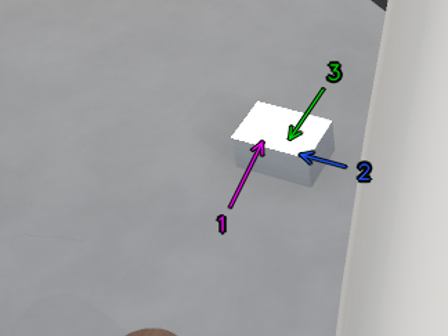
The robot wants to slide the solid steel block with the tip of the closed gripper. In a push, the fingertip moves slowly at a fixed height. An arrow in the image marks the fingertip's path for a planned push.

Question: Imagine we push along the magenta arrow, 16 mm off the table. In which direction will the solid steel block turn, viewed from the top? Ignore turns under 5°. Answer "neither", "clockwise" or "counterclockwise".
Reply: clockwise
